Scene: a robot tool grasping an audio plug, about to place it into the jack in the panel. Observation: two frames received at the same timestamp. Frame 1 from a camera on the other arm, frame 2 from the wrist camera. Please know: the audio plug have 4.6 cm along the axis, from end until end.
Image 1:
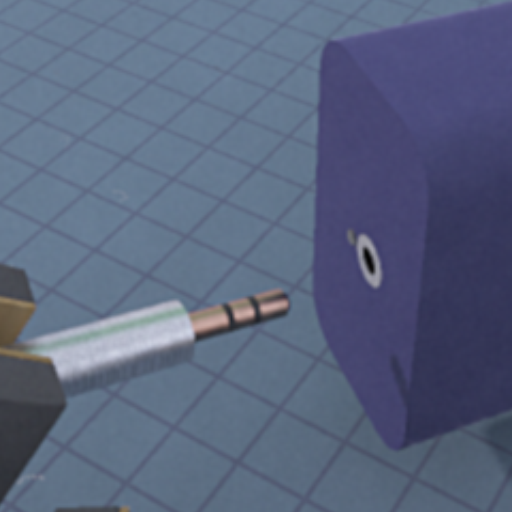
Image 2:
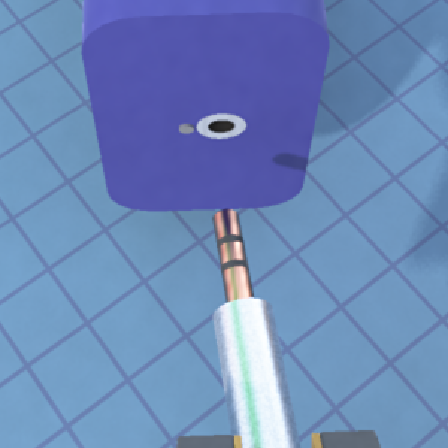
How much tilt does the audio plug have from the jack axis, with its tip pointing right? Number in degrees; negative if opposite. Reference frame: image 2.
-6.2

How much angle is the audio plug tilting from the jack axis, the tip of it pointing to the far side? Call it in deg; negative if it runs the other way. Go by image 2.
7.2

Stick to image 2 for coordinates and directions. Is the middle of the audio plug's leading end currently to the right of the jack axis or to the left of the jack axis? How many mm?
0.2 mm left

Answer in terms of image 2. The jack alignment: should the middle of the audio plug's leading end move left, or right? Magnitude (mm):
0.2 mm right

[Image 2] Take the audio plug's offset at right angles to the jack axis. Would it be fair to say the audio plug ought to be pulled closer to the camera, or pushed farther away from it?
pulled

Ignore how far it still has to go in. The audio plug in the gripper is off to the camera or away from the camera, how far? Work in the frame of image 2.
Away from the camera, 2.9 mm.
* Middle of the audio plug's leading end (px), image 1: (285, 301)
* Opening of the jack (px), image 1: (369, 260)
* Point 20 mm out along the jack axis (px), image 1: (218, 304)
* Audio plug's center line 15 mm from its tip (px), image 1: (173, 333)
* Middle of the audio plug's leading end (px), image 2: (224, 213)
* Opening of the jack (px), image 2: (221, 126)
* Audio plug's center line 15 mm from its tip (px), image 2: (244, 320)
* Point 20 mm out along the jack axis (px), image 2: (229, 269)
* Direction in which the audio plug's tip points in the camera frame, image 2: [-0.12, -0.75, 0.65]
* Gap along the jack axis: 11.3 mm
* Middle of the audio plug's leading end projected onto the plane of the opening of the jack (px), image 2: (220, 136)
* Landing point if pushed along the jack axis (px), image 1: (367, 277)

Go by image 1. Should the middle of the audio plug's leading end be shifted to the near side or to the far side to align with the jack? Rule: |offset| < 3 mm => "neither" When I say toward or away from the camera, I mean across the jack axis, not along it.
neither

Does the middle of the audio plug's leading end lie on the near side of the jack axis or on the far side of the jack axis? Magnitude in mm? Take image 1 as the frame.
2.2 mm to the far side

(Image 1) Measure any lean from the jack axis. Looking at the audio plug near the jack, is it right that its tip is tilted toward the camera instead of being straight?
No

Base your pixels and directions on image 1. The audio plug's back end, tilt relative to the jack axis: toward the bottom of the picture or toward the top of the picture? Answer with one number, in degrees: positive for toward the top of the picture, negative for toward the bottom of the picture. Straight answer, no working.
0.6
